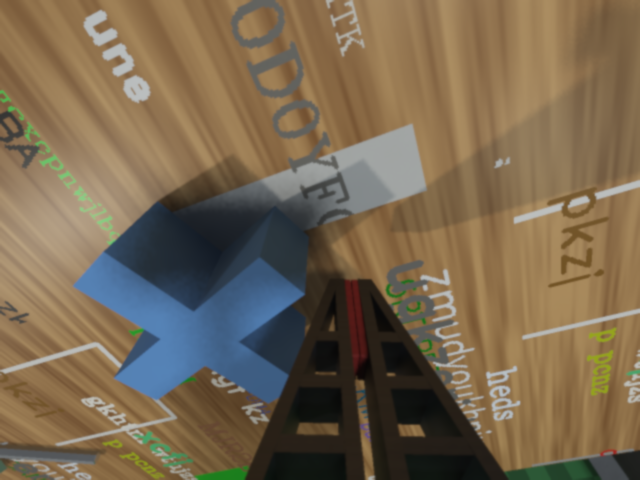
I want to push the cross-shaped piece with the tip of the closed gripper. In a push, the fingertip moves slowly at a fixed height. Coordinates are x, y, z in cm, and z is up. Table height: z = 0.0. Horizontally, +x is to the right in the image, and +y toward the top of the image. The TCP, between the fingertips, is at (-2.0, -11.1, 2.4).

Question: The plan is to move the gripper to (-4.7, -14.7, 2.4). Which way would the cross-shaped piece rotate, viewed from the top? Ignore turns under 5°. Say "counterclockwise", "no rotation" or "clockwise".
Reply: clockwise
